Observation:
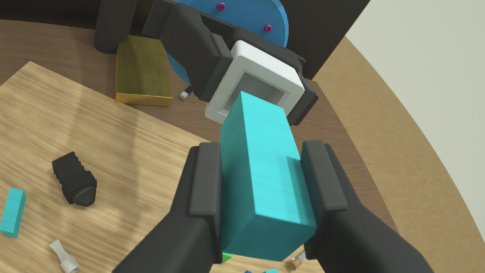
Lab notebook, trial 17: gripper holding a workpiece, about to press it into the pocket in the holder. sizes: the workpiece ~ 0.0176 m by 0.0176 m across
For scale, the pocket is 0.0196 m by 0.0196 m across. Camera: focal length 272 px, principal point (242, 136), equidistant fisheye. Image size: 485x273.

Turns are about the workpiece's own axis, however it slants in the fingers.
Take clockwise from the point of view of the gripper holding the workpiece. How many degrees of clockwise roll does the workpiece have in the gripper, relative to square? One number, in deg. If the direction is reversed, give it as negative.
+27

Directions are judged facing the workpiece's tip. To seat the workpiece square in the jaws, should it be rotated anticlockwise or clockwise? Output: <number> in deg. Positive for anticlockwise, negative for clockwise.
-27

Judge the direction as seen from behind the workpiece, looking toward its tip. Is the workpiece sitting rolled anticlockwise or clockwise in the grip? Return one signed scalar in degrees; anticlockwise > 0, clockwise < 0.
-27
